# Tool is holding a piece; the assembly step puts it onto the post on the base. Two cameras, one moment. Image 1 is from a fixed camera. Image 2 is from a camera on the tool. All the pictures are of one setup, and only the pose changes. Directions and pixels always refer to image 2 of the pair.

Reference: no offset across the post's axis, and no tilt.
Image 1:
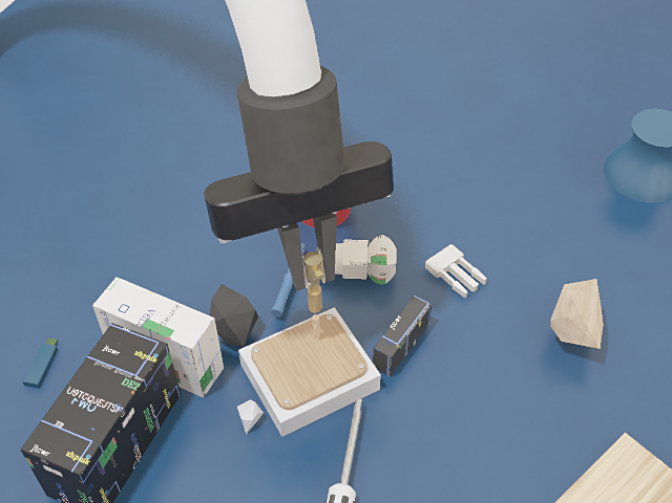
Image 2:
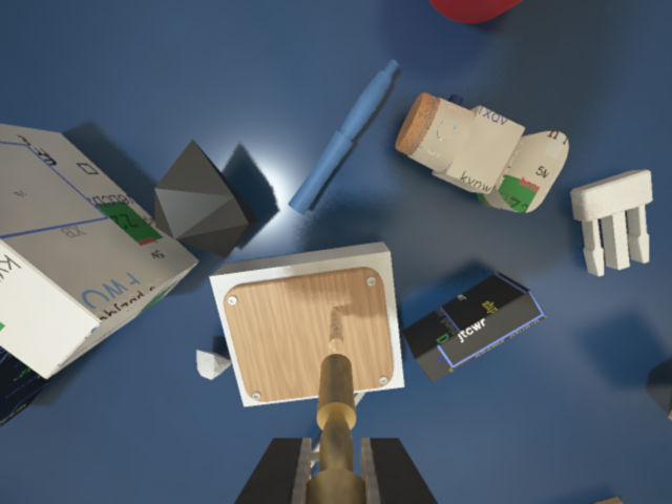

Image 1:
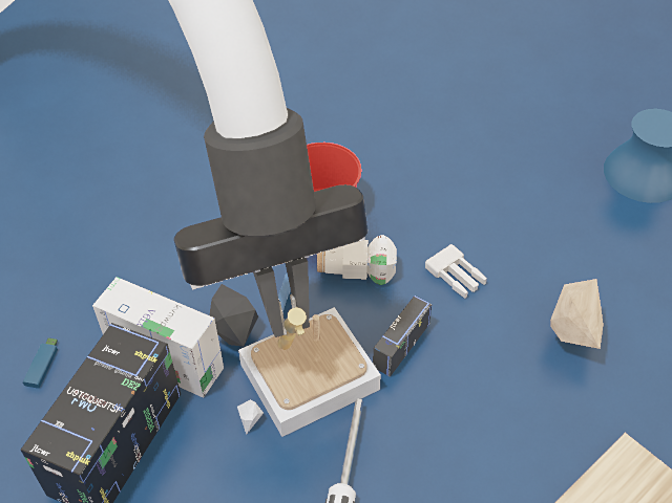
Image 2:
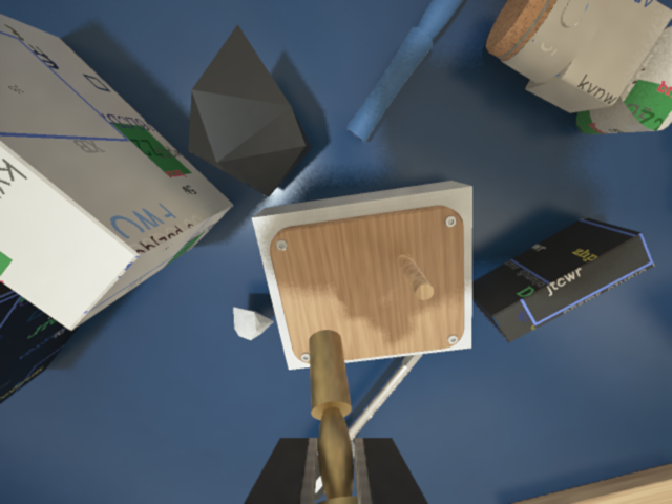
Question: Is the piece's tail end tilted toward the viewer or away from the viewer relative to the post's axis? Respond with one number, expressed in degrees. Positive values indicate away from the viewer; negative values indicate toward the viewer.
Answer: 19
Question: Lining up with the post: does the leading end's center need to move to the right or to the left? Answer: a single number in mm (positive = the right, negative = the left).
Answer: 32
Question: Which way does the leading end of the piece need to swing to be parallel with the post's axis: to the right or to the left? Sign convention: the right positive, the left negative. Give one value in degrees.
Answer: 2
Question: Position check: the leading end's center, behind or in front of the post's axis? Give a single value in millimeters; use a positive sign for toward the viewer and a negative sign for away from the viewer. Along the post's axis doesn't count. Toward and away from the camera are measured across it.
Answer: -8
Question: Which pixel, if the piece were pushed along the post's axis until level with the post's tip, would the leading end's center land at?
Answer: (325, 335)
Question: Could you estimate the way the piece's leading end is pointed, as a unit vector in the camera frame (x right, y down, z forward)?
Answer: [-0.11, -0.60, 0.79]

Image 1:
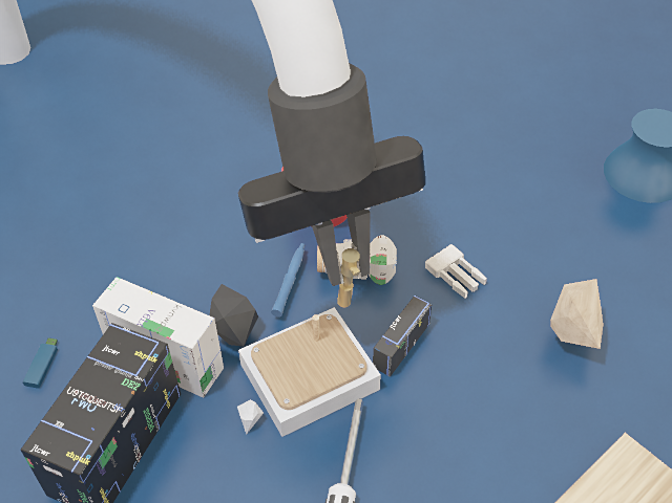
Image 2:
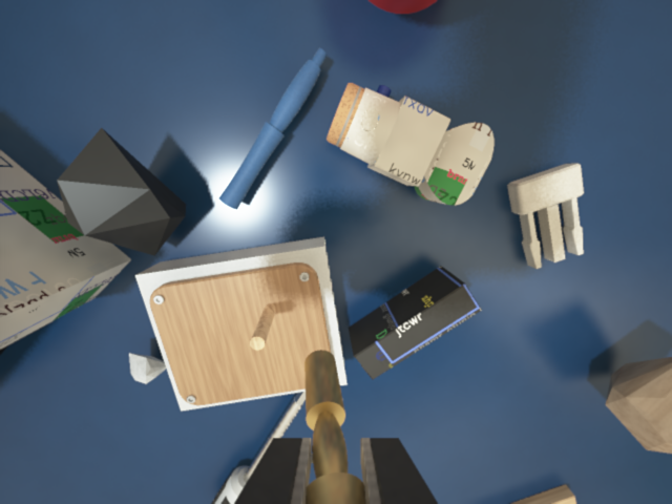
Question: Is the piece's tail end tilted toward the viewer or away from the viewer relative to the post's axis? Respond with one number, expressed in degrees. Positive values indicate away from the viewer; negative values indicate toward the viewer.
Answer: 2
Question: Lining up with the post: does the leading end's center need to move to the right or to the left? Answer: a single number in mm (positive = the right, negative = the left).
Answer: -22
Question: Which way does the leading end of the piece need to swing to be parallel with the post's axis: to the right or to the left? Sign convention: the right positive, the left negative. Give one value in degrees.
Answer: 5
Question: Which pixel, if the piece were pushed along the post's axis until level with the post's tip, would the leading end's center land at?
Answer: (320, 344)
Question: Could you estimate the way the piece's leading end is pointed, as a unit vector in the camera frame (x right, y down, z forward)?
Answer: [-0.12, -0.30, 0.95]

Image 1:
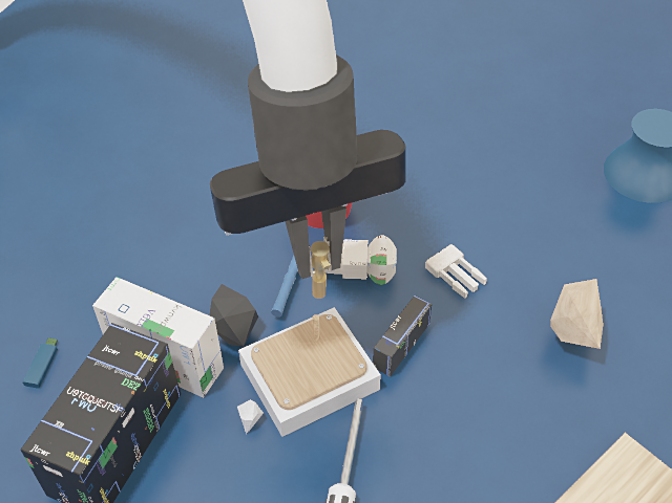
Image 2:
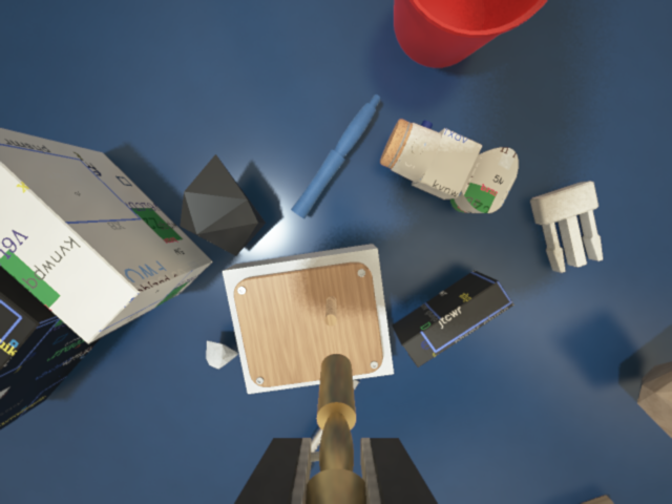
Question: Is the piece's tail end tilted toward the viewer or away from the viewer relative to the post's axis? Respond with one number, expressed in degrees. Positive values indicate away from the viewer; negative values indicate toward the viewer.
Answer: 6
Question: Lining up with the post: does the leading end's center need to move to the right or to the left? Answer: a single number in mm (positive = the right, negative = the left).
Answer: -2
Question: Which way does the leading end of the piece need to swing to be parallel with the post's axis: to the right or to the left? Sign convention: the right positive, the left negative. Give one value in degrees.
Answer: 0
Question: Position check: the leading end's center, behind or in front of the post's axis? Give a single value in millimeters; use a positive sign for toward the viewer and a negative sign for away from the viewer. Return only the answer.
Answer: -3
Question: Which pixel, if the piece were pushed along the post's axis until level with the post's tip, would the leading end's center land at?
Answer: (336, 326)
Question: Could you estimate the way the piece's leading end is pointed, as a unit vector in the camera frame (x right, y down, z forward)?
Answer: [0.00, -0.25, 0.97]

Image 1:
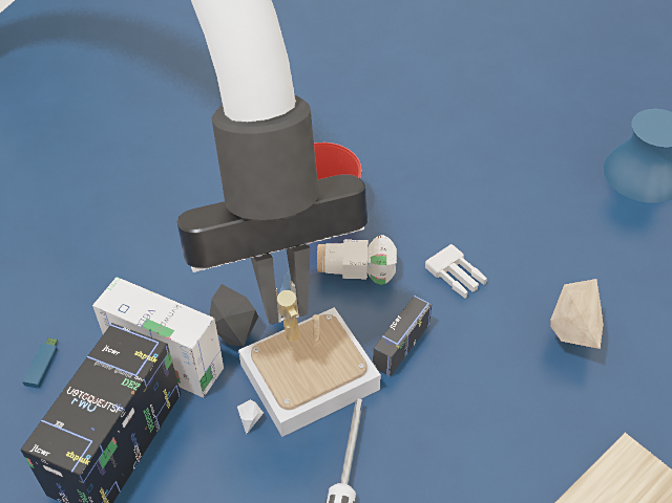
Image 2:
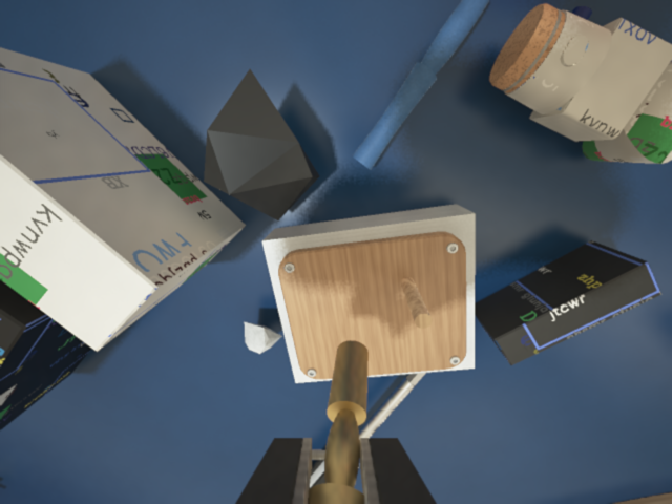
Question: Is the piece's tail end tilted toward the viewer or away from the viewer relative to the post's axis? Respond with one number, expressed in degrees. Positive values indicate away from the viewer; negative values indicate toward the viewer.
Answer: 6
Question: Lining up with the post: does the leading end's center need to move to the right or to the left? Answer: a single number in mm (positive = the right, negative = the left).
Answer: 23
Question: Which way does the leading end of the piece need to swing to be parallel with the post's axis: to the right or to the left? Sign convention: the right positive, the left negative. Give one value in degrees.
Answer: -6
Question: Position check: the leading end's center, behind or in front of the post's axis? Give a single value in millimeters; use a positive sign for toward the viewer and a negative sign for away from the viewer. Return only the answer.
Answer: -6
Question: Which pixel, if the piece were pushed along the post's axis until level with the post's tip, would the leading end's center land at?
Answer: (352, 347)
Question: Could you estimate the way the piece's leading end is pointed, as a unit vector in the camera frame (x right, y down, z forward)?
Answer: [0.12, -0.44, 0.89]
